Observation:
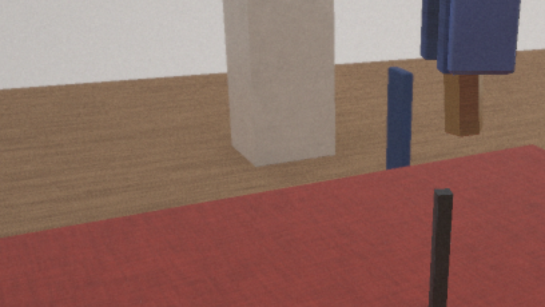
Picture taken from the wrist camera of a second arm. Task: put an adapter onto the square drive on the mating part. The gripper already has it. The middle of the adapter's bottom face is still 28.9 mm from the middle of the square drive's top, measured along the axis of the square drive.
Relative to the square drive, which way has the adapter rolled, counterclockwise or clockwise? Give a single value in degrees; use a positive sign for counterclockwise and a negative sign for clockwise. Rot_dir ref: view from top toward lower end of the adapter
1

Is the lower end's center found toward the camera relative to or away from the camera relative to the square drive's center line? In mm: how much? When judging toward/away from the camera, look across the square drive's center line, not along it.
Toward, 10.2 mm

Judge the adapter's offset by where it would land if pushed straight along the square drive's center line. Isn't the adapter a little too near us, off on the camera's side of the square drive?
Yes

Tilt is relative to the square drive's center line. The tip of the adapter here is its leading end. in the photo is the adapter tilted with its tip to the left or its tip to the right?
right

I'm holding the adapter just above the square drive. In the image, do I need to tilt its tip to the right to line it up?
No

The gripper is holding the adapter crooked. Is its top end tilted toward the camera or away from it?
toward

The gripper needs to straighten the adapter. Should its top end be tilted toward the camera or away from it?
away

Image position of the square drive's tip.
[443, 191]

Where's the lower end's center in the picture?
[464, 130]

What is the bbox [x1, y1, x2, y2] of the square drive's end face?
[433, 188, 453, 195]

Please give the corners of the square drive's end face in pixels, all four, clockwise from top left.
[433, 189], [449, 188], [453, 194], [437, 195]

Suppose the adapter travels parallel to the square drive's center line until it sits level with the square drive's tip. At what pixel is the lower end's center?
[459, 202]

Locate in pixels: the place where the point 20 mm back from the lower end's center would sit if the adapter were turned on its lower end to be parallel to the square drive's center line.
[467, 75]

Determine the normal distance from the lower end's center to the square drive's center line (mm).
12.0 mm
